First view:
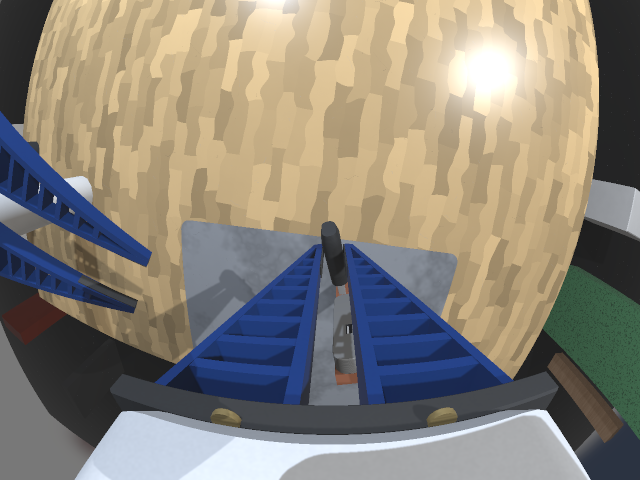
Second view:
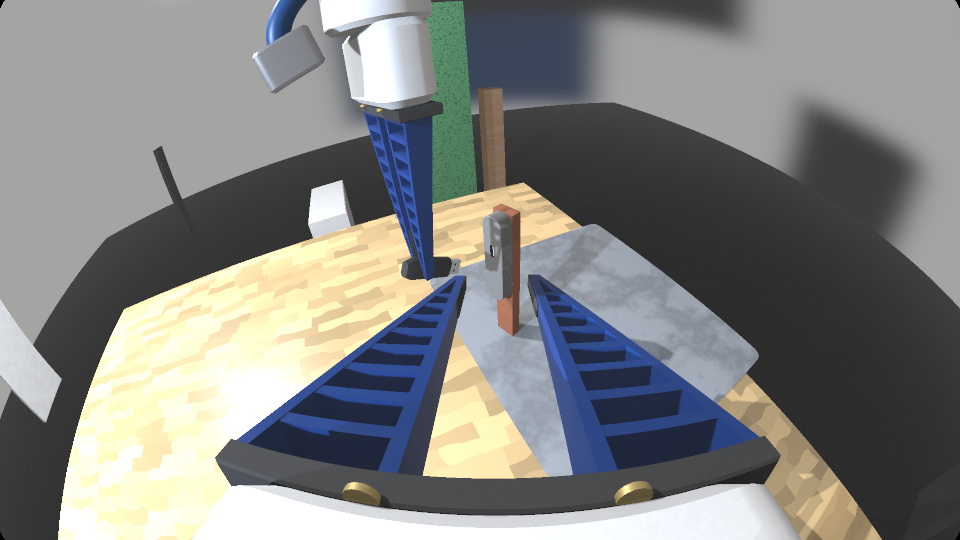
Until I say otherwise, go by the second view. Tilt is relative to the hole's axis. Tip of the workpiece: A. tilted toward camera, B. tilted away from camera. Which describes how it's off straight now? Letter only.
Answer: B

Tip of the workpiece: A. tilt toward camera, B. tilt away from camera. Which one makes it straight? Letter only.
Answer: A

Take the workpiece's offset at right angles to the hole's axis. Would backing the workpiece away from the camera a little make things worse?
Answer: No

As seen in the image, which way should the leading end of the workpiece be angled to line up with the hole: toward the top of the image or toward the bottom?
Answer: top

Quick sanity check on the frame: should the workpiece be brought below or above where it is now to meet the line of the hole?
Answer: Below

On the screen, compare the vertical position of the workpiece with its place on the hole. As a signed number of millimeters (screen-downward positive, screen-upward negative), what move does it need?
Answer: +4.1 mm
